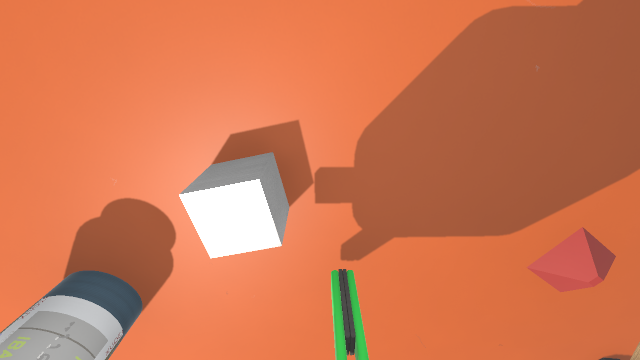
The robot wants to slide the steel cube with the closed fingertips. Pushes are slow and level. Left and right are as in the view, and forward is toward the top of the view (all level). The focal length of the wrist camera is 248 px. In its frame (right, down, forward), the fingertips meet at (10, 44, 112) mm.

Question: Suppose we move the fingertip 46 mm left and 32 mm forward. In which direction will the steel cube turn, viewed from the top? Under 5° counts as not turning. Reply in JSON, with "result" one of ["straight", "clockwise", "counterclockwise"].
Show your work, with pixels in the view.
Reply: The push goes from (341, 277) to (229, 218).
In the view, it goes mostly left.
The center of mass is at (243, 202).
The push's line passes below the center of mass.
Pushing left, below the center of mass, turns it clockwise.
Answer: {"result": "clockwise"}

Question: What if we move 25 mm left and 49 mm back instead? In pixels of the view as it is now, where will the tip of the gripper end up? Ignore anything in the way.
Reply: (290, 346)

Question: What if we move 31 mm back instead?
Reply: (339, 323)
